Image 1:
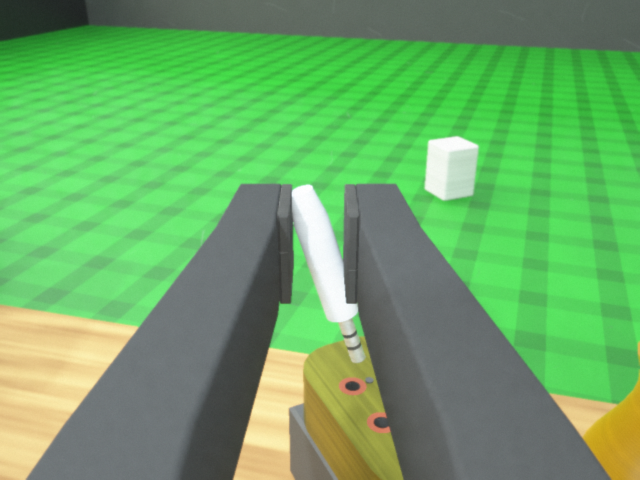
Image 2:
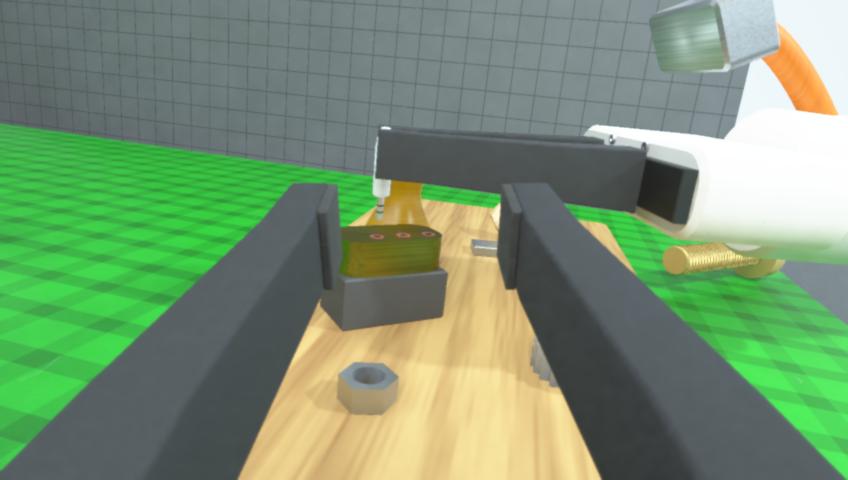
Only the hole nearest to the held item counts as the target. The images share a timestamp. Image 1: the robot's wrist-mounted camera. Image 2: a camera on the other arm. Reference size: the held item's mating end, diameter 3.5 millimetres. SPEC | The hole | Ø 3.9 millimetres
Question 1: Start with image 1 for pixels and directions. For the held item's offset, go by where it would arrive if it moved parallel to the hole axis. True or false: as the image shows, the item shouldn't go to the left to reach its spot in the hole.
False
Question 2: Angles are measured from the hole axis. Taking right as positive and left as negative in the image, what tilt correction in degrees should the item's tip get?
-17°
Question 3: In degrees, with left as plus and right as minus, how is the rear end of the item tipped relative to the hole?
+17°
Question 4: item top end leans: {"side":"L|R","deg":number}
{"side":"L","deg":17}
